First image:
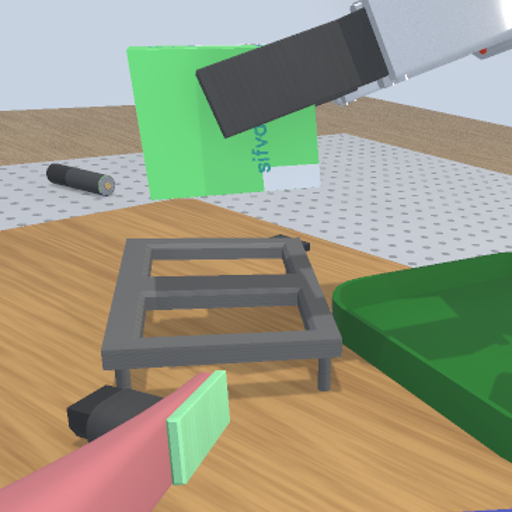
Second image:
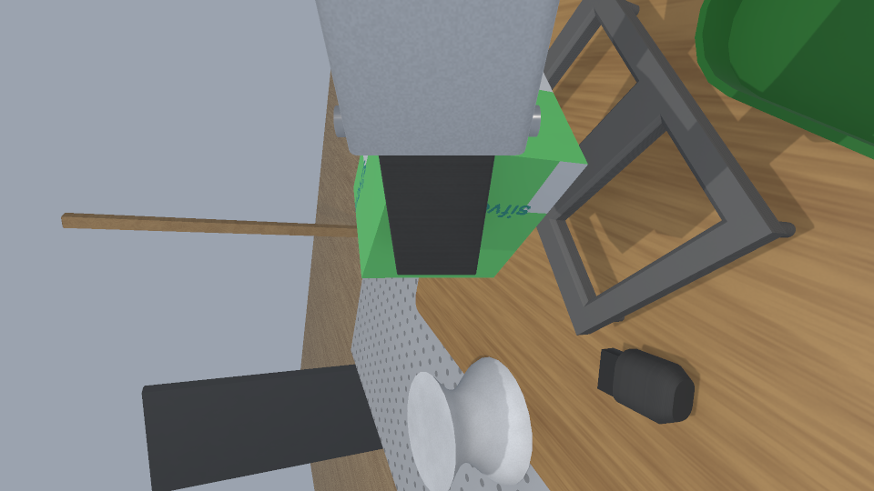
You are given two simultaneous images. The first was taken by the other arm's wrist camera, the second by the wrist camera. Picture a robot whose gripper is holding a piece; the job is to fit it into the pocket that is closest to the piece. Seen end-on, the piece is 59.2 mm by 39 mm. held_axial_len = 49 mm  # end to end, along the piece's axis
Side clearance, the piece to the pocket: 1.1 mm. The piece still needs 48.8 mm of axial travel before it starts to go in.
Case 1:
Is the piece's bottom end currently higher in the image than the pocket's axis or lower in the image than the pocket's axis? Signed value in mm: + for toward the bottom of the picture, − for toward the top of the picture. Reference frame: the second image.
-9.5
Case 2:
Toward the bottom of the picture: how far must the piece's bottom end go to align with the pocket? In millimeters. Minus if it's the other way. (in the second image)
9.5
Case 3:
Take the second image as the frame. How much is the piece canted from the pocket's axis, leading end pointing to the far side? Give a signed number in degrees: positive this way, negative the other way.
-6
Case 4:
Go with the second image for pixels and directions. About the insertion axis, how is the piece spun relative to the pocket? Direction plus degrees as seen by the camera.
CCW 3°
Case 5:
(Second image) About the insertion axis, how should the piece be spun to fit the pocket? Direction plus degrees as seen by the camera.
CW 3°
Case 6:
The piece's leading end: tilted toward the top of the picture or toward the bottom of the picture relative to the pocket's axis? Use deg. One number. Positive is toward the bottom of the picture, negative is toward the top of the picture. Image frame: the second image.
-1
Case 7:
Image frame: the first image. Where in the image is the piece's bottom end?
(233, 183)
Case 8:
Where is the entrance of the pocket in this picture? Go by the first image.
(225, 310)
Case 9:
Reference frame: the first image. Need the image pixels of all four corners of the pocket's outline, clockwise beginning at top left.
(144, 293), (297, 288), (310, 327), (138, 335)
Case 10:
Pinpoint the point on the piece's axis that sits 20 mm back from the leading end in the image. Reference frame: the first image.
(227, 129)
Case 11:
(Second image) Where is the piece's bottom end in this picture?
(515, 183)
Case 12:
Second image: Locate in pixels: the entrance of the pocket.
(618, 219)
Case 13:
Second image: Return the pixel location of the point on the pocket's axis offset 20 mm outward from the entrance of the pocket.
(579, 217)
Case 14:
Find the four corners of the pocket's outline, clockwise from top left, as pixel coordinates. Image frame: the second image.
(552, 219), (658, 122), (717, 219), (585, 301)
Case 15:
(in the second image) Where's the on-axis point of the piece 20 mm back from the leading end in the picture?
(461, 179)
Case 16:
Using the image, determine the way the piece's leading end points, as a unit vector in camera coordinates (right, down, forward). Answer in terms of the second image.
[0.94, 0.02, 0.34]
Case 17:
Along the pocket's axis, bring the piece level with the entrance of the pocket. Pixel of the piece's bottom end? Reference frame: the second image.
(618, 194)
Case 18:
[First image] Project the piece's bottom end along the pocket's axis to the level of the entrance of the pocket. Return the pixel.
(237, 301)
